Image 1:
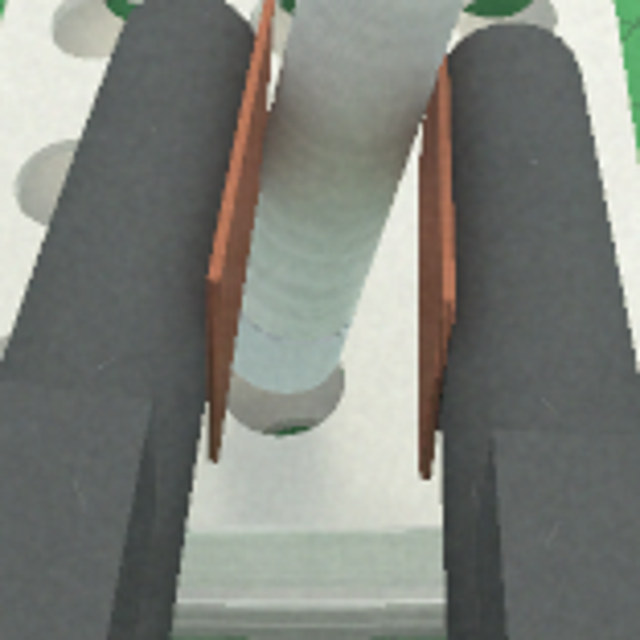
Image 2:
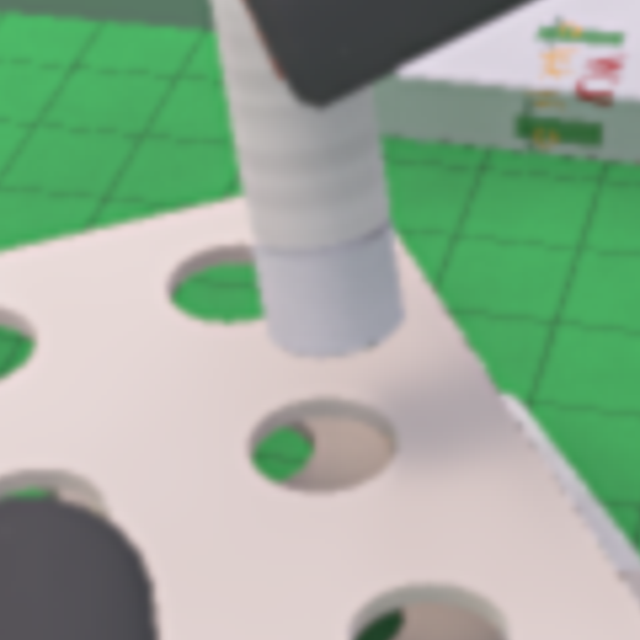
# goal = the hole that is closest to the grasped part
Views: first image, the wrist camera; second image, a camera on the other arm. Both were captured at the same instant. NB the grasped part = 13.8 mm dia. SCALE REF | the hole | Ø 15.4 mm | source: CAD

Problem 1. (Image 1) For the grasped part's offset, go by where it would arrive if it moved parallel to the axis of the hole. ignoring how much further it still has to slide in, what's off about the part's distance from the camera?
it's too close

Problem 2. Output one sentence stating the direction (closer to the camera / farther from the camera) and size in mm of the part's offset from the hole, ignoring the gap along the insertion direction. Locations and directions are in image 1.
The part is 2.8 mm closer to the camera.

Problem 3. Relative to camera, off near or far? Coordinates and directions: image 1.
Near

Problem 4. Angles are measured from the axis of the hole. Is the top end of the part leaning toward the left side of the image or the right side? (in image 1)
Right side

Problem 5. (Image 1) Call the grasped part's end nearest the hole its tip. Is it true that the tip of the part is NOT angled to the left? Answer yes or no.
no

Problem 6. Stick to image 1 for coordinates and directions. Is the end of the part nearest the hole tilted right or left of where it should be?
left
